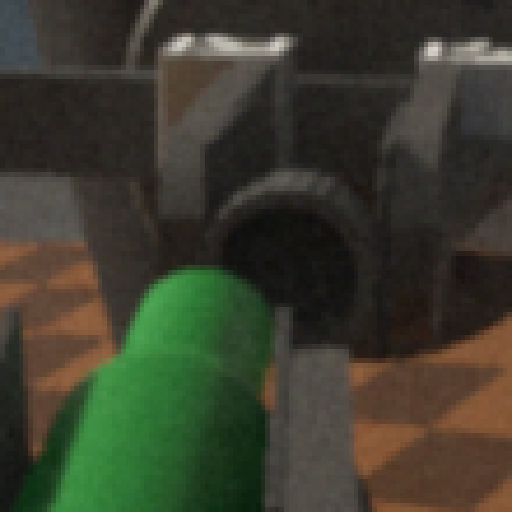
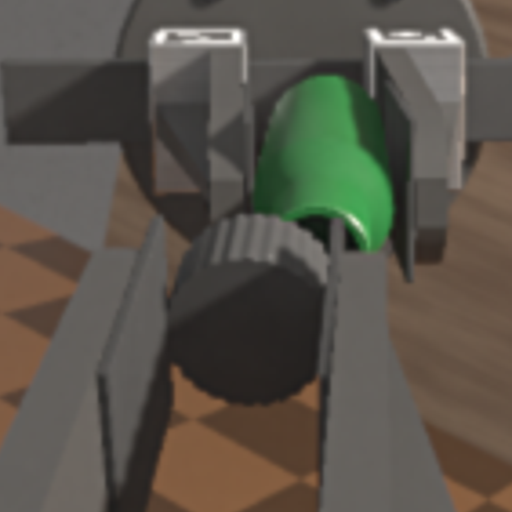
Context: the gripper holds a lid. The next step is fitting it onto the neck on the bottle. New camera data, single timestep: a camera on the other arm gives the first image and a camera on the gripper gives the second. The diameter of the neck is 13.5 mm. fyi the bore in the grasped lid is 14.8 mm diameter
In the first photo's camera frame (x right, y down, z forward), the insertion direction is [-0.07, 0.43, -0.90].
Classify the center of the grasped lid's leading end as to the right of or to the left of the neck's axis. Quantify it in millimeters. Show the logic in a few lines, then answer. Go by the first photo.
Leading end at (285, 276), neck at (205, 332)
Gap along the axis ≈ 13.4 mm
Pushed straight on, it lands at (272, 332)
Its miss has a component of 64.8 px right
Scale that way ≈ 10.41 px/mm
Offset = 64.8 / 10.41 = 6.2 mm
Answer: Right, 6.2 mm

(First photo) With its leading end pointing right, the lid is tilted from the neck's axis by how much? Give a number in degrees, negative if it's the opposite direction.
-4

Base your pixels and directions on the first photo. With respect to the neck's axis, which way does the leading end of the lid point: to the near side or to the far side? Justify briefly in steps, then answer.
Leading end at (285, 276)
10 mm back along its center line: (296, 255)
If it were straight, that would be at (294, 239)
The difference has a component of 14.5 px to the far side
At about 8.56 px/mm, that's 14.5 / 8.56 = 1.7 mm
Its tail end leans asin(1.7 / 10) = 10° that way, so its leading end points to the near side
Answer: Near side

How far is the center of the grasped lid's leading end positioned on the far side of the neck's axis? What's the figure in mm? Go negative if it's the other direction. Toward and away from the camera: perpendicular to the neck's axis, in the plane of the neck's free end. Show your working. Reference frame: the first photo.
The first photo: leading end at (285, 276), neck at (205, 332)
The second photo: leading end at (257, 286), neck at (316, 257)
Let g be the gap along the axis, d the offset away from the first photo's camera, and s the offset to the right in the first photo
s ≈ 6.2 mm
In the first photo it looks 7.9 mm out along the axis: 0.45 g - 0.89 d + 0.03 s = 7.9
In the second photo it looks 4.0 mm out along the axis: 0.27 g + 0.91 d + 0.32 s = 4.0
Solving: g = 13.6 mm, d = -1.8 mm
Answer: -1.8
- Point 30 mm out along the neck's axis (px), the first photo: (241, 216)
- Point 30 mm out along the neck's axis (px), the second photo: (309, 335)
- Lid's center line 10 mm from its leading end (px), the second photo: (249, 329)
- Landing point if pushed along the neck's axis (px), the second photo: (263, 255)

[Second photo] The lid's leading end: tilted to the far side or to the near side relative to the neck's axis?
Near side

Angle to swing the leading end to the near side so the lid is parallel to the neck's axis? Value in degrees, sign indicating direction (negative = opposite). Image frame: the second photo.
-11
